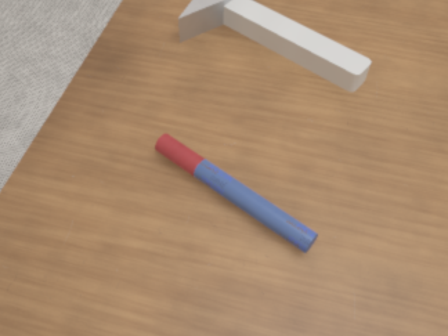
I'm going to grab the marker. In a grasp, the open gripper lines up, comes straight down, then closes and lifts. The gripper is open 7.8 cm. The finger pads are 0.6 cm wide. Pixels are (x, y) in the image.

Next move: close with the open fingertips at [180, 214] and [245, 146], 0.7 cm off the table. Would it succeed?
Yes.
